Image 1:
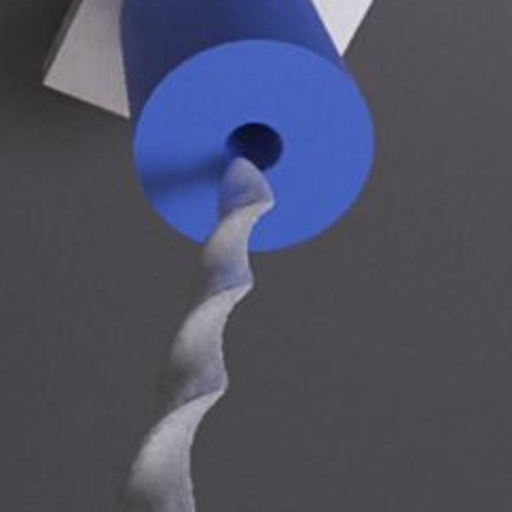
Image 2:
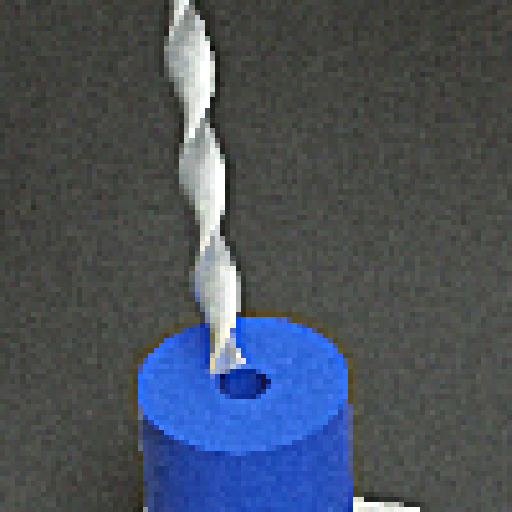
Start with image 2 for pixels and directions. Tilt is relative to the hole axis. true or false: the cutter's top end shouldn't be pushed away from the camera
true

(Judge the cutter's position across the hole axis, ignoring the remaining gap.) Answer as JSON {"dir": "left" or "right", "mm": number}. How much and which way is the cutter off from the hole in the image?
{"dir": "left", "mm": 1.4}

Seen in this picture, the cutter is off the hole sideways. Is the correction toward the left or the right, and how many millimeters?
Toward the right, 1.4 mm

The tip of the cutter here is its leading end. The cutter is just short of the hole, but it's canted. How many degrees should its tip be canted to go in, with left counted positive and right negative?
+3°

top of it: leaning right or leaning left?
left
